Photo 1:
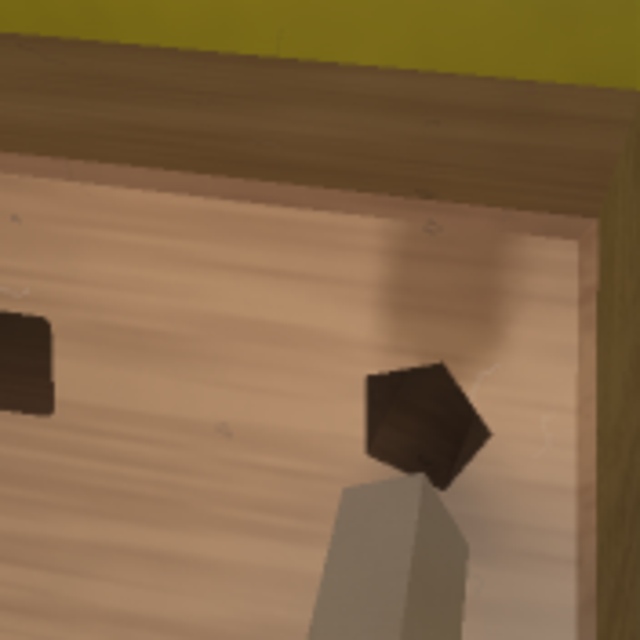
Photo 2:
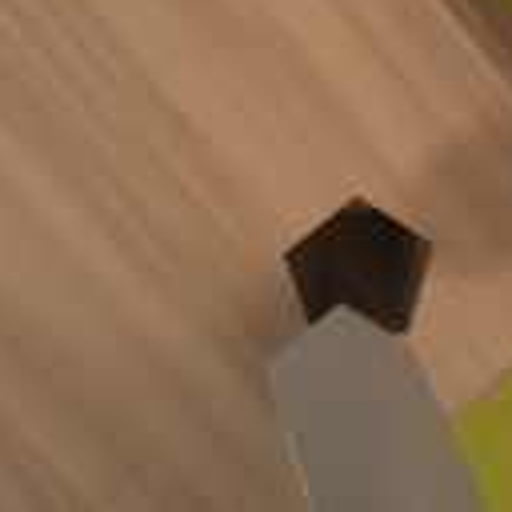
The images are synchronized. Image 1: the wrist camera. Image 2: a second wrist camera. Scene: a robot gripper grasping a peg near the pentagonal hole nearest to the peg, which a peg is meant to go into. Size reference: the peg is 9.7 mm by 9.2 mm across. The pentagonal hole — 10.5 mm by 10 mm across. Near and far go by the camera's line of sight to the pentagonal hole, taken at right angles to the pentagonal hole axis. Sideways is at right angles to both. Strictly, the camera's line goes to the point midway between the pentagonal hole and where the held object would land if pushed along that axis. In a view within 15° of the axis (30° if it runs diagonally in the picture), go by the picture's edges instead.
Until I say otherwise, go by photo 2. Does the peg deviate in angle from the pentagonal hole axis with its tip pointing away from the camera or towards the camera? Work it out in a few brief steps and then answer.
Tip at [336, 375]
10 mm back along its center line: [373, 468]
If it were straight, that would be at [341, 459]
The difference has a component of 14.0 px away from the camera
At about 16.6 px/mm, that's 14.0 / 16.6 = 0.8 mm
Its tail end leans asin(0.8 / 10) = 5° that way, so its tip points towards the camera
Answer: towards
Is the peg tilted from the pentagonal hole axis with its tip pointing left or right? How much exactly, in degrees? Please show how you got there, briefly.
Tip at [336, 375]
10 mm back along its center line: [373, 468]
If it were straight, that would be at [341, 459]
The difference has a component of 31.4 px right
At about 16.88 px/mm, that's 31.4 / 16.88 = 1.9 mm
Its tail end leans asin(1.9 / 10) = 11° that way, so its tip points left
Answer: left, 11°
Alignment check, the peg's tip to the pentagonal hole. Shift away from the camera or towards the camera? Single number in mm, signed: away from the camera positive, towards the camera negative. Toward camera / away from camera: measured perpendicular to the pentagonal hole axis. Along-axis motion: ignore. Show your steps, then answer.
Photo 2: tip at [336, 375], pentagonal hole at [359, 273]
Photo 1: tip at [398, 533], pentagonal hole at [421, 424]
Let g be the gap along the axis, d the offset away from photo 2's camera, and s the offset to the right in photo 2
s ≈ -2.0 mm
In photo 2 it looks 5.8 mm out along the axis: 0.41 g + 0.91 d + 0.01 s = 5.8
In photo 1 it looks 7.2 mm out along the axis: 0.55 g + 0.16 d - 0.82 s = 7.2
Solving: g = 9.5 mm, d = 2.1 mm
Answer: -2.1
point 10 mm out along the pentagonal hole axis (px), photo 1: [387, 499]
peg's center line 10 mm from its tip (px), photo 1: [385, 610]
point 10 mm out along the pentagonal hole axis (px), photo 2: [365, 343]
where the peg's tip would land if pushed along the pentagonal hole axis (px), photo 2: [333, 306]
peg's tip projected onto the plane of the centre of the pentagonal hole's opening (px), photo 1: [430, 459]
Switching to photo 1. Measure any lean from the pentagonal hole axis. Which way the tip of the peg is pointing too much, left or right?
It points too much to the left.
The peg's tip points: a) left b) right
a
